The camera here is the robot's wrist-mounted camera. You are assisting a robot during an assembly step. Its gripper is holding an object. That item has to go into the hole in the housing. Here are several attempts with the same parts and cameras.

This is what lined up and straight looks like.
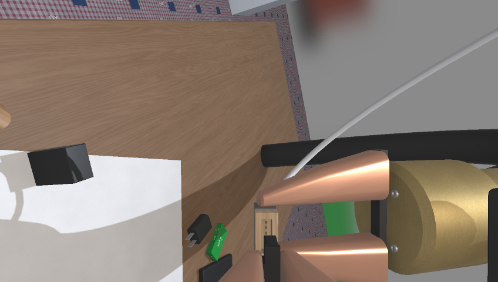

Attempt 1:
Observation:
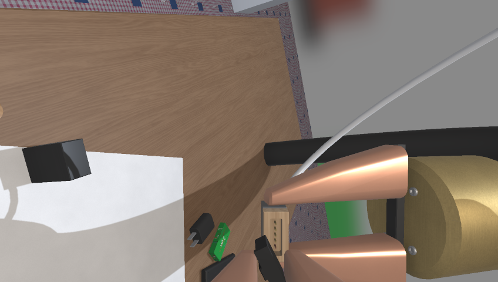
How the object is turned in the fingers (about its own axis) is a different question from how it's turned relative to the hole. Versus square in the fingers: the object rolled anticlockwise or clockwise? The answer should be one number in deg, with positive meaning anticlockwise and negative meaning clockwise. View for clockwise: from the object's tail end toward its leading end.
+26
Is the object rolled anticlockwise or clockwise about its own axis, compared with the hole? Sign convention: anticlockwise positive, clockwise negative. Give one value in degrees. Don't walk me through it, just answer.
+26
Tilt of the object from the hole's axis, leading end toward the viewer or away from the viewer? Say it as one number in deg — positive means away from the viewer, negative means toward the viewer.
0
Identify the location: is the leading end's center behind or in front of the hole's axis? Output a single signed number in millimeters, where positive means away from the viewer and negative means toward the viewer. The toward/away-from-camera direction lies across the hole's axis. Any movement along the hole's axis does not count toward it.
+3.0
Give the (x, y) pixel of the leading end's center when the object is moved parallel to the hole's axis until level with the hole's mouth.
[267, 245]
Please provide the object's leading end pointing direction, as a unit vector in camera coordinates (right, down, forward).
[0.00, -0.03, 1.00]

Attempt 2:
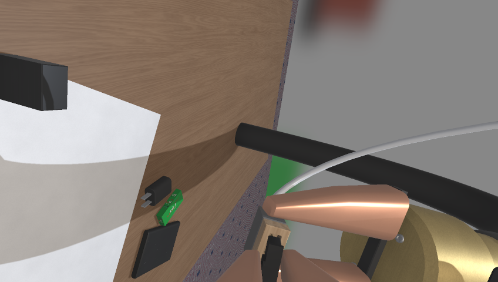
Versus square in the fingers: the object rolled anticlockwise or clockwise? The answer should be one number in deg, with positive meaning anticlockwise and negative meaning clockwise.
-12
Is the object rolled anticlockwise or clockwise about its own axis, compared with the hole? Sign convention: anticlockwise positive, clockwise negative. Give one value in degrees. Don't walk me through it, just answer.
+7
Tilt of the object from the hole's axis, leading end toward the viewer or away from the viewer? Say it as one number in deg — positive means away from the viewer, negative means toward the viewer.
+13
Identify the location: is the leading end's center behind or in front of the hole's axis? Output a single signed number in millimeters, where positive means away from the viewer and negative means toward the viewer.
-0.2
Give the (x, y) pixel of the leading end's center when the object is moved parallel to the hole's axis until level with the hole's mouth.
[269, 252]
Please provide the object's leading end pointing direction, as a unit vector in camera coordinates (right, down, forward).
[0.05, 0.03, 1.00]

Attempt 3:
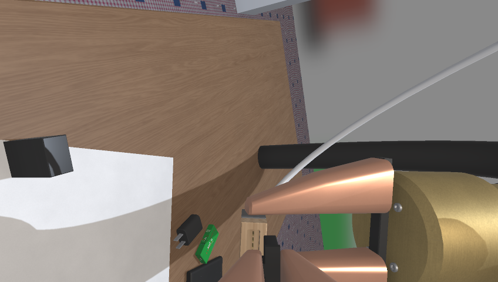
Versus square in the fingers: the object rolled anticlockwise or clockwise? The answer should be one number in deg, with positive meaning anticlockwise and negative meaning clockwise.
0
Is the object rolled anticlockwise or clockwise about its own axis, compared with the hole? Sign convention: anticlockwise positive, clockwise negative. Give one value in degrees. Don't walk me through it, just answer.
+3
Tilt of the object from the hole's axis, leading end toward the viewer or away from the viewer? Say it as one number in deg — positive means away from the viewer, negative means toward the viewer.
0
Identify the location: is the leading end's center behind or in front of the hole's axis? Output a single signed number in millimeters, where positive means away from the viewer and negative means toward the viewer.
+0.9
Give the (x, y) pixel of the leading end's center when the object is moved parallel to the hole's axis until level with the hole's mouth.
[268, 249]
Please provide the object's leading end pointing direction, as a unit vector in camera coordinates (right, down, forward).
[0.00, -0.03, 1.00]
